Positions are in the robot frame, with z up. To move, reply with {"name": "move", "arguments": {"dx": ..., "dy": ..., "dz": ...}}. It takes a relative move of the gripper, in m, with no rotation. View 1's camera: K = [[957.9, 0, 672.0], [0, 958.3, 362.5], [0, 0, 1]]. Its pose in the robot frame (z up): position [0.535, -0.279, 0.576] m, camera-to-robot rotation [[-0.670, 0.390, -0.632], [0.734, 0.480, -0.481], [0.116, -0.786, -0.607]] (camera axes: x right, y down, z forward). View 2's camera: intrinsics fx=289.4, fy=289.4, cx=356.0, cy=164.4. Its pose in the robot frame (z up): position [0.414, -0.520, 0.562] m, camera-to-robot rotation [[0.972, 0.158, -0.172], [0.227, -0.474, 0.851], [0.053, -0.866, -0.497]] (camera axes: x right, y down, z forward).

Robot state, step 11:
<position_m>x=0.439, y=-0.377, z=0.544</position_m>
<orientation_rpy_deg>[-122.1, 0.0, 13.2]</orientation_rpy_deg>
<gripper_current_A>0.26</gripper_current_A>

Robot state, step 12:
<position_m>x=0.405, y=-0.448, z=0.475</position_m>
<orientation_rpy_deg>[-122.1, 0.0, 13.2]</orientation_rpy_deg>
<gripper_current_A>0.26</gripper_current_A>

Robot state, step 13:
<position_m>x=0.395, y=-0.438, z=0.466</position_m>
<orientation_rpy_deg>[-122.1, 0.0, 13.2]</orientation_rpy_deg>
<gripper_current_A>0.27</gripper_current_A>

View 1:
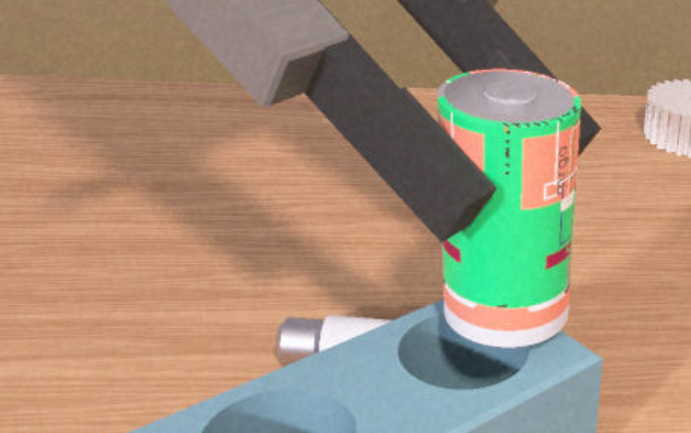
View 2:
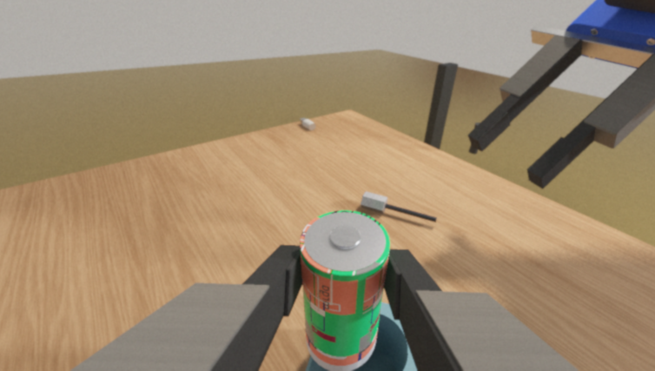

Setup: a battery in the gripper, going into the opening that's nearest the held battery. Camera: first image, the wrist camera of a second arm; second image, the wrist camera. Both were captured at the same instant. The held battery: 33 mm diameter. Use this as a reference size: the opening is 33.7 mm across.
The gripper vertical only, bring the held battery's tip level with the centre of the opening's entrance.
{"name": "move", "arguments": {"dx": 0.000, "dy": 0.000, "dz": -0.005}}

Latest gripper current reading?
0.27 A
